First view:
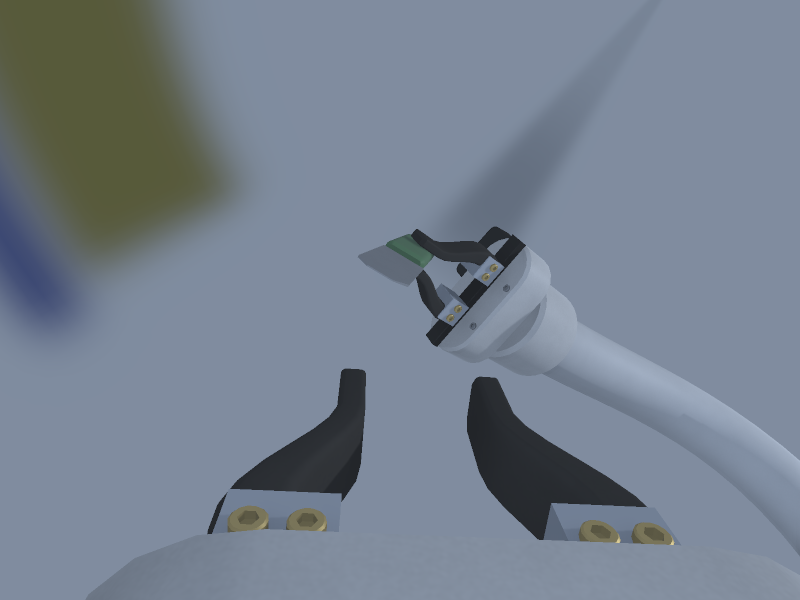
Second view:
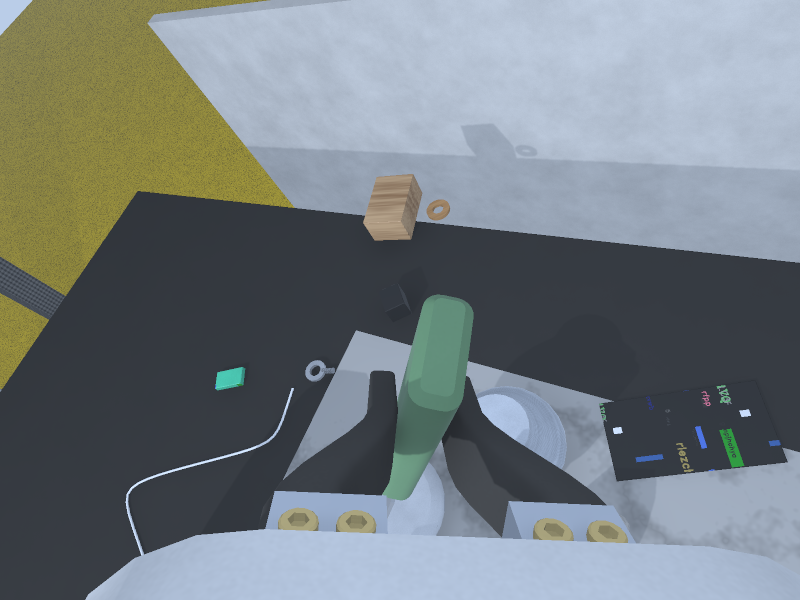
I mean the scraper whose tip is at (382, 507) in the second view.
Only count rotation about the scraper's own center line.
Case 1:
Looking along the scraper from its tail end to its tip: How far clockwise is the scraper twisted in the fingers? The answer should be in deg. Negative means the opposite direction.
9.1
